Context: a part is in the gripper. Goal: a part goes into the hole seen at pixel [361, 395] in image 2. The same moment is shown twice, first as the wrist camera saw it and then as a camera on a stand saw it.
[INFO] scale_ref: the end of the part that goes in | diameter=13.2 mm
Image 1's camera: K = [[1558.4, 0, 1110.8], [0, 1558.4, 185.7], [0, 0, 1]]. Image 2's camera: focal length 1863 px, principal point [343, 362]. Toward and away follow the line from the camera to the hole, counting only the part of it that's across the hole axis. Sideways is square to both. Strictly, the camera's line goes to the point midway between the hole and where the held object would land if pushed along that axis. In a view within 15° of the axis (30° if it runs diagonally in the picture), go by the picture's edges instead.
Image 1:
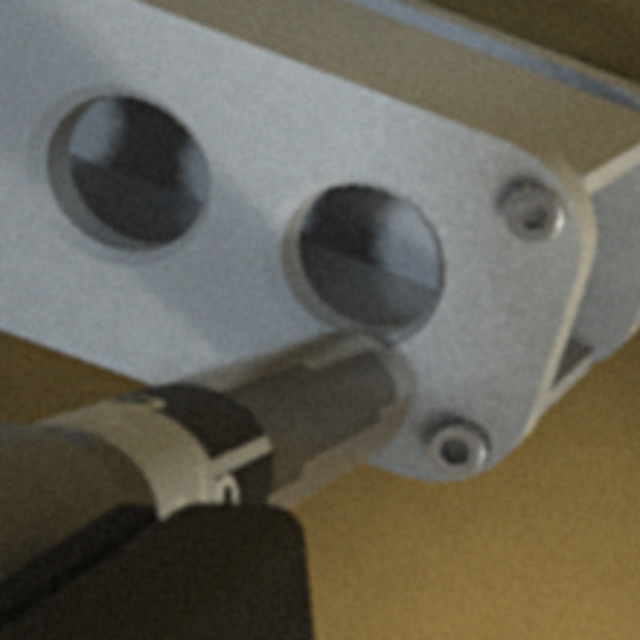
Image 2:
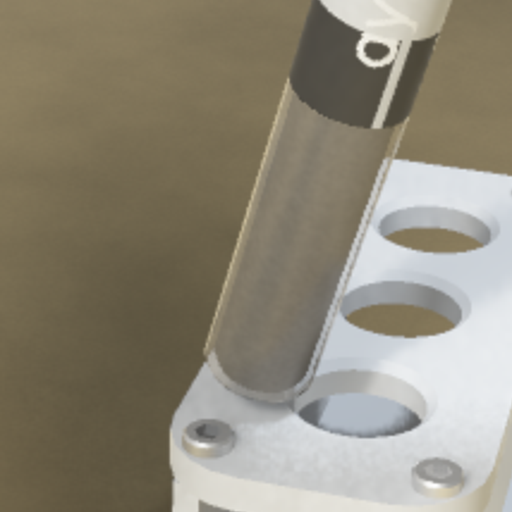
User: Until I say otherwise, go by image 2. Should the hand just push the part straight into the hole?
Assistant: Not yet. Tilt the part's rear end 12.9° to the left and 9.1° further from the camera, pivoting on its tip. Shift the part 12 mm to the right and 1 mm further from the camera. Then push it straight in.
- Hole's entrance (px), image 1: [354, 264]
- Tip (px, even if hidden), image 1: [342, 396]
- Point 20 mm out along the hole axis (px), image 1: [242, 323]
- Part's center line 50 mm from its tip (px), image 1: [111, 502]
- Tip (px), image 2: [257, 368]
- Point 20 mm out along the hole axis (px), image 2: [371, 246]
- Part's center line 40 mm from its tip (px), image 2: [352, 86]
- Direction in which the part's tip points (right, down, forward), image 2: [-0.27, 0.73, 0.62]
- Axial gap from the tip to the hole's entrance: 4 mm
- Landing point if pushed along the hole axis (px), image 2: [256, 397]
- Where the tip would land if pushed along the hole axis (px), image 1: [361, 383]
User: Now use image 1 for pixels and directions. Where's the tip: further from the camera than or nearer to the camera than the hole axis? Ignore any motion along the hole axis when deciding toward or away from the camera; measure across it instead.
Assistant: Further
